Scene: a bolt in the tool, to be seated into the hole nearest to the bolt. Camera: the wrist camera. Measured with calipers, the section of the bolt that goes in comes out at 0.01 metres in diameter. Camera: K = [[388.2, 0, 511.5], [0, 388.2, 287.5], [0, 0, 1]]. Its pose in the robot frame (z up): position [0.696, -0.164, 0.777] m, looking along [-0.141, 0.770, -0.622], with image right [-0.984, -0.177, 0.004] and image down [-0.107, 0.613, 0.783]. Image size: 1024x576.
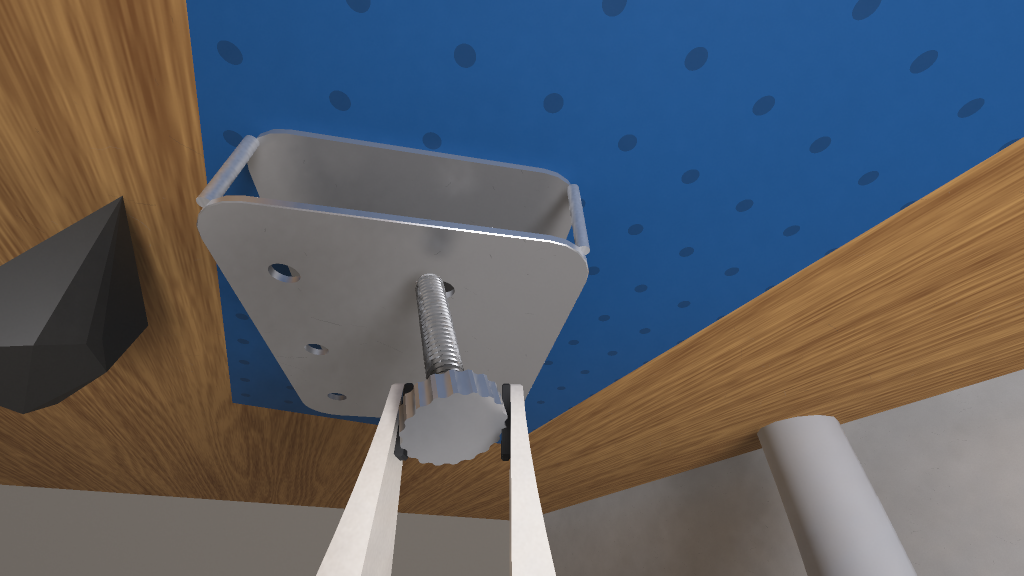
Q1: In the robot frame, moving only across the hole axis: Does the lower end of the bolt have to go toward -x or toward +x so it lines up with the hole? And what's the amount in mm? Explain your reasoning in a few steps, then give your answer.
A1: Move to the right ≈ 4.3 mm, along [-1.00, 0.07, 0.00]
Move further from the camera ≈ 13.0 mm, along [0.07, 1.00, 0.00]
x: 4.3 × -1.0 + 13.0 × 0.07 = -3.4 mm
Final answer: -x, 3.4 mm
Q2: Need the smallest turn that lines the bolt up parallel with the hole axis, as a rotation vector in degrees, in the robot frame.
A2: [-20, 12, 0]
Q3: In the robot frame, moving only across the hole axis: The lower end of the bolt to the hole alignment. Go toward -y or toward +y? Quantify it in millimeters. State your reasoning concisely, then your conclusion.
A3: Move to the right ≈ 4.3 mm, along [-1.00, 0.07, 0.00]
Move further from the camera ≈ 13.0 mm, along [0.07, 1.00, 0.00]
y: 4.3 × 0.07 + 13.0 × 1.0 = 13.3 mm
Final answer: +y, 13.3 mm
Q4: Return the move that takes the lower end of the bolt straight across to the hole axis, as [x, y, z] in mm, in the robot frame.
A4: [-3.5, 13.2, 0.0]
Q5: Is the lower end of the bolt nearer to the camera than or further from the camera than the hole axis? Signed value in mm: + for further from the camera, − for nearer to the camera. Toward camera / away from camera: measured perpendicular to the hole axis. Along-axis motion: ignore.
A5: -13.0
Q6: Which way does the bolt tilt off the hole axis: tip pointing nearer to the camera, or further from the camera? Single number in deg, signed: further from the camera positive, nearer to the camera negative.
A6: 21
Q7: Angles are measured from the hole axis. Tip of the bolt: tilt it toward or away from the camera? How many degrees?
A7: Toward, 21°
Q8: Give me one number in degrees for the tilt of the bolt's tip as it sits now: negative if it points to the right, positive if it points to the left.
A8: +10°
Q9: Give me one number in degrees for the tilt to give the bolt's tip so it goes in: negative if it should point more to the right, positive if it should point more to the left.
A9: -10°
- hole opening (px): [440, 289]
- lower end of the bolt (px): [429, 284]
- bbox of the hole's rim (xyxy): [426, 281, 454, 298]
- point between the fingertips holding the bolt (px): [458, 386]
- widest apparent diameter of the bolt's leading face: 28 px
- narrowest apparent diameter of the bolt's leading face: 23 px
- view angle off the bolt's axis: 32°
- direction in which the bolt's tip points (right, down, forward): [-0.26, -0.53, 0.81]
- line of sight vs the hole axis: 53°
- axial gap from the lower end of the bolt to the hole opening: 8.5 mm
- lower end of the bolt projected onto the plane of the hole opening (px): [432, 266]
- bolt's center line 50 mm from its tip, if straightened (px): [405, 428]
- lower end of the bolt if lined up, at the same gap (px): [438, 307]
